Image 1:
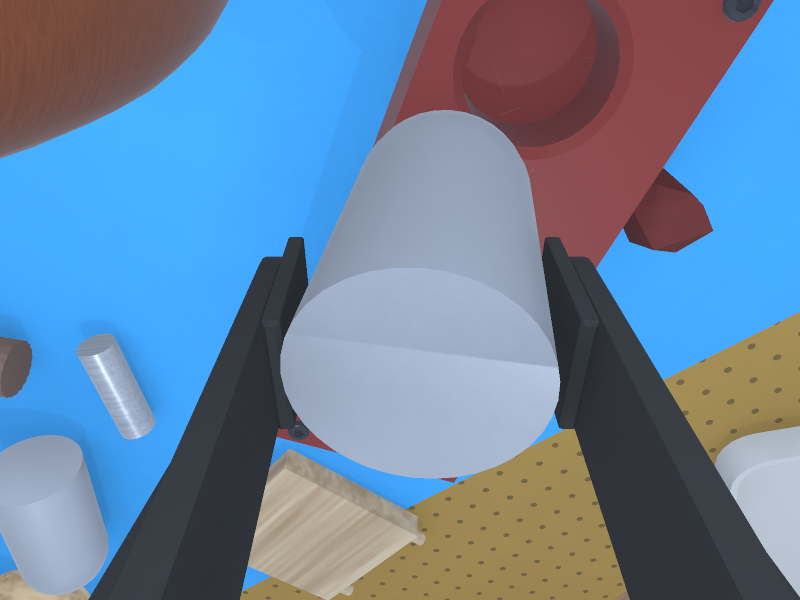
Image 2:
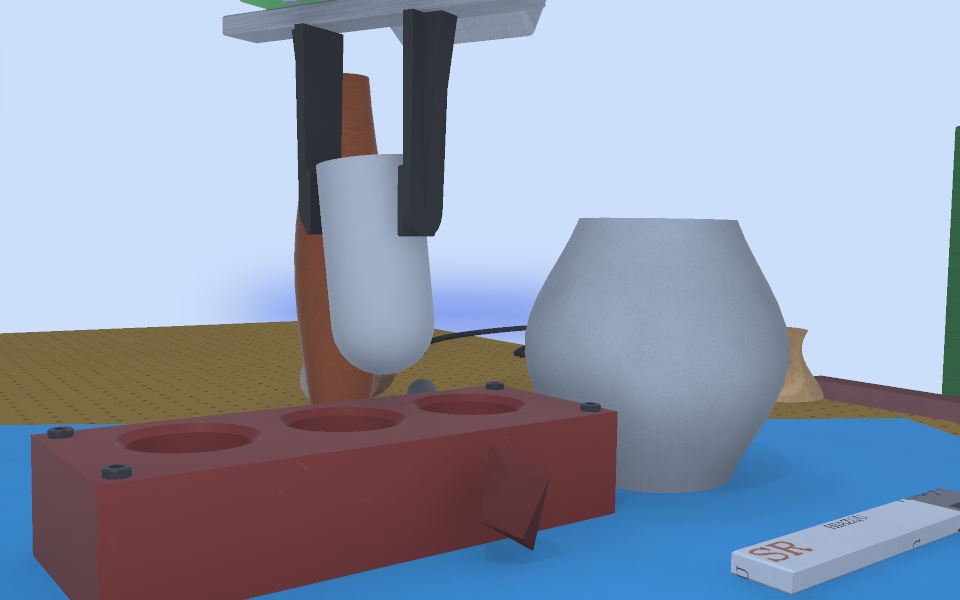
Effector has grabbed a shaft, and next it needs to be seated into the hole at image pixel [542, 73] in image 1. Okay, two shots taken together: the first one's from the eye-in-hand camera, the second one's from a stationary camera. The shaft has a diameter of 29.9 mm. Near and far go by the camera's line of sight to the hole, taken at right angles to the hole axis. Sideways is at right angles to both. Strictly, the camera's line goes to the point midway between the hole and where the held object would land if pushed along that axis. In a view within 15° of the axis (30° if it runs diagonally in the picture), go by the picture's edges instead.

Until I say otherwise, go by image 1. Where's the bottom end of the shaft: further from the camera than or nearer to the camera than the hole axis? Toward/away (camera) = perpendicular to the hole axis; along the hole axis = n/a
further

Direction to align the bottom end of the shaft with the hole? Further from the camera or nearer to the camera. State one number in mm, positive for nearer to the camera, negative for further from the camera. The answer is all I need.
5.3

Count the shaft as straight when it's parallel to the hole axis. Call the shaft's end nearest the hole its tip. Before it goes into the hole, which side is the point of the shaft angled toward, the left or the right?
It's angled toward the right.

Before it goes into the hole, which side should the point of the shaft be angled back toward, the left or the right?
It should be angled back toward the left.
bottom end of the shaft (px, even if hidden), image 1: x=447, y=168
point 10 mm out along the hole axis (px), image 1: x=553, y=87
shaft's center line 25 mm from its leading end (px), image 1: x=438, y=228
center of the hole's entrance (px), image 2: x=468, y=403
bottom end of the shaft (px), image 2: x=388, y=373
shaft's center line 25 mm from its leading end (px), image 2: x=379, y=287
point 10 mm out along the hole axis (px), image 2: x=468, y=370
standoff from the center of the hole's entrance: 9.2 mm
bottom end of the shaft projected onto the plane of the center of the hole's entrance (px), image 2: x=387, y=404
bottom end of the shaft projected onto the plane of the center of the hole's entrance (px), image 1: x=444, y=152
